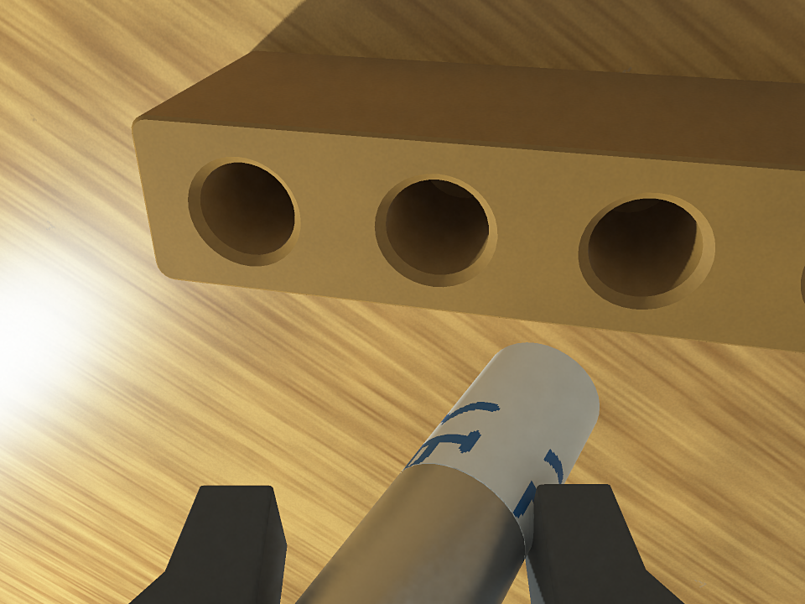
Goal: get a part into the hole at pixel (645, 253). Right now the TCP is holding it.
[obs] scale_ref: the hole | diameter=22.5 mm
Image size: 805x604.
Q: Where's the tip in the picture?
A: (541, 393)
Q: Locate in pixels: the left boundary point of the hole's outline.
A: (588, 257)
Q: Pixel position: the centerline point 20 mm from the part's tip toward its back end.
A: (495, 462)
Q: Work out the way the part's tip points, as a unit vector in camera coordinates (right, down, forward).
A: [0.50, -0.45, 0.74]
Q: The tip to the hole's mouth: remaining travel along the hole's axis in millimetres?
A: 34 mm
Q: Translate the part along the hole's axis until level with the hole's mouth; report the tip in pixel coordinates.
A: (547, 295)
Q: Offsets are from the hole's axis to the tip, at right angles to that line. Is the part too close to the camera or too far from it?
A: Too far
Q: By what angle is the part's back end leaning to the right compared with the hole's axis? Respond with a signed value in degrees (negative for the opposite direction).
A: -18
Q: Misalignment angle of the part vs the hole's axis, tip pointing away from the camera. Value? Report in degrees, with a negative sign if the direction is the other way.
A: 3
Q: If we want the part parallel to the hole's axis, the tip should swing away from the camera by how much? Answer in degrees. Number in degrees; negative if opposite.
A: -3
